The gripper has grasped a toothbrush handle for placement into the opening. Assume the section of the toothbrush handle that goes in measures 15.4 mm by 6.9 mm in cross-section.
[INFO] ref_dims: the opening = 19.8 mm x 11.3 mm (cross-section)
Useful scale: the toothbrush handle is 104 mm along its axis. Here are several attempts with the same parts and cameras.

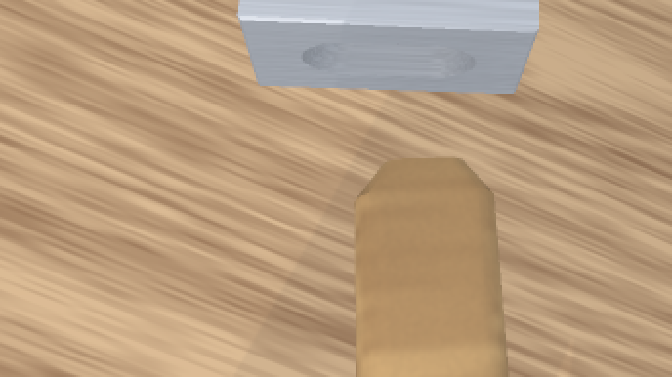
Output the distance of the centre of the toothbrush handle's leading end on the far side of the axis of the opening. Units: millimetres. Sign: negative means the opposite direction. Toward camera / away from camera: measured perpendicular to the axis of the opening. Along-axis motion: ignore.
+2.1

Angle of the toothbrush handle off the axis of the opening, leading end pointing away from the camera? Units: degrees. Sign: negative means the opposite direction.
+7

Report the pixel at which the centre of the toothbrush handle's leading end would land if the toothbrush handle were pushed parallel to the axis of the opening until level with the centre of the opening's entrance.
[427, 67]

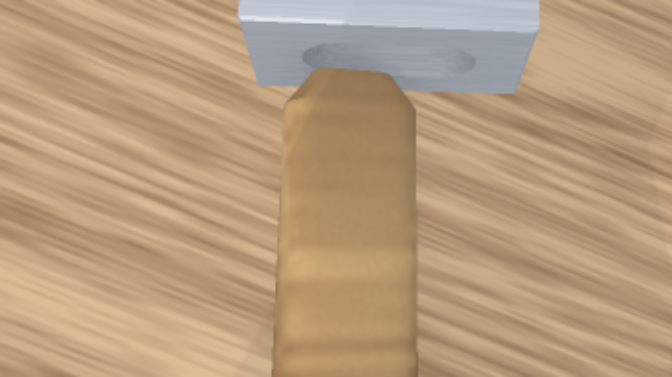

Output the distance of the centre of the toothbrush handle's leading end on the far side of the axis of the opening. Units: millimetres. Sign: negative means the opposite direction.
+4.4

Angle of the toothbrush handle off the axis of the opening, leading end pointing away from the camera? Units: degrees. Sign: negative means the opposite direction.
-1

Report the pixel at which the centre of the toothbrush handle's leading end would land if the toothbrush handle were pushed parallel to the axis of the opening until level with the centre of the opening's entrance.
[351, 71]
